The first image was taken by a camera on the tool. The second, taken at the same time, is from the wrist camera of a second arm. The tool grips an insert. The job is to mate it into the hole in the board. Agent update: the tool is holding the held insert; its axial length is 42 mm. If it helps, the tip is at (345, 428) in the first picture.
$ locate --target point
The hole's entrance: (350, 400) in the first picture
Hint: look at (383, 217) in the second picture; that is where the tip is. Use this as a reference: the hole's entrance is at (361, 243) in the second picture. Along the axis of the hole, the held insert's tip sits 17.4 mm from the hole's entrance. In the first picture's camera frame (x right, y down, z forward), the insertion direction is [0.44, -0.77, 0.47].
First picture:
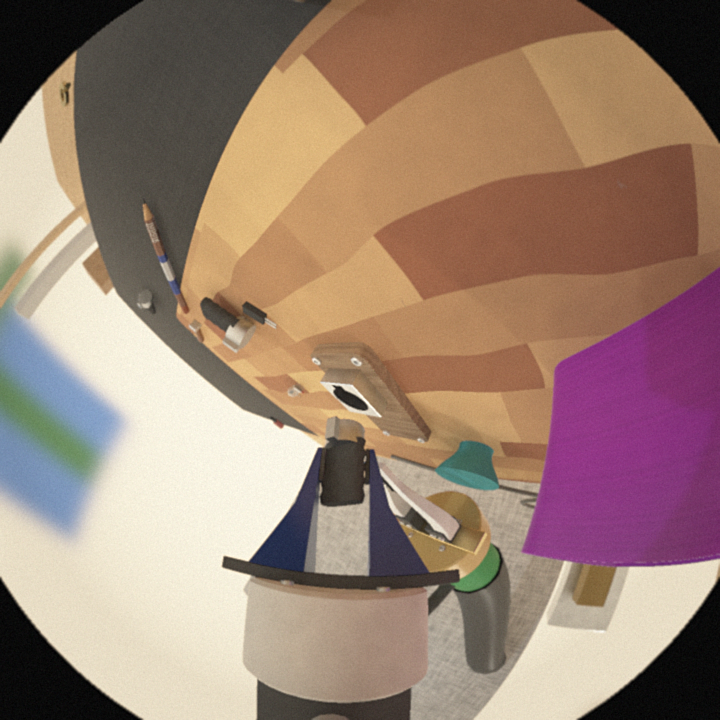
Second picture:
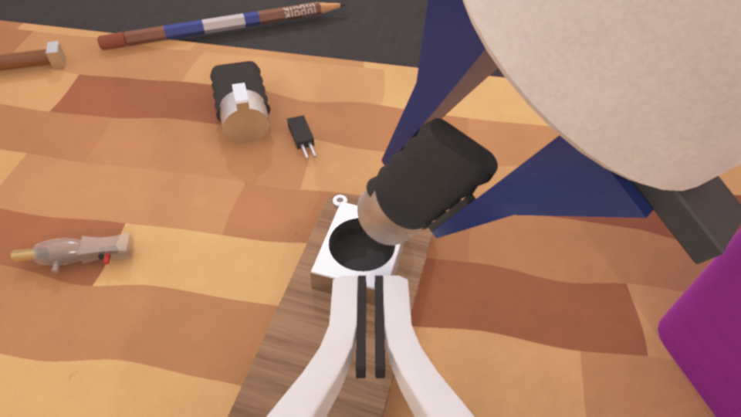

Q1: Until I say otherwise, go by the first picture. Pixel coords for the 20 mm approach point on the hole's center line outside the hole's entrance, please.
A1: (334, 429)

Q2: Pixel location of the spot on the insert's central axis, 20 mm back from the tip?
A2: (343, 461)

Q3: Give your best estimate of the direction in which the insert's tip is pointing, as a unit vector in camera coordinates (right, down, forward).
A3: [0.02, -0.69, 0.73]

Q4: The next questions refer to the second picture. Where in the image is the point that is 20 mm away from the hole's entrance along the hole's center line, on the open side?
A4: (363, 205)

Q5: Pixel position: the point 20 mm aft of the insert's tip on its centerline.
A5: (418, 187)

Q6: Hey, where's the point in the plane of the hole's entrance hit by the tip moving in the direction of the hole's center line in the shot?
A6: (381, 249)

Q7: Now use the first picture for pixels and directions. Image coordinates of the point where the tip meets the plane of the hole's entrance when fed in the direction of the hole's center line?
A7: (359, 402)

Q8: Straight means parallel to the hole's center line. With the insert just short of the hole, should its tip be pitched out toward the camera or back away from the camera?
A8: Out toward the camera

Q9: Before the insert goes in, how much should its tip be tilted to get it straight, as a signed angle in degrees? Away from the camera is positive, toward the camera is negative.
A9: -21°

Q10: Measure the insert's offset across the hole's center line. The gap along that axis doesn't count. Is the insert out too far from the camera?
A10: No

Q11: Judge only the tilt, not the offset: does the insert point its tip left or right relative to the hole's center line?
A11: left

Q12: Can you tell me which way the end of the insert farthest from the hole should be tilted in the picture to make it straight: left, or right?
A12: Left

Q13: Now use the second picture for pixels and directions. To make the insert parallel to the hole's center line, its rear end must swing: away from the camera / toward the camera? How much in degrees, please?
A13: 8 degrees away

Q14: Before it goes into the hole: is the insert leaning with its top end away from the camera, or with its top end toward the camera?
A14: toward
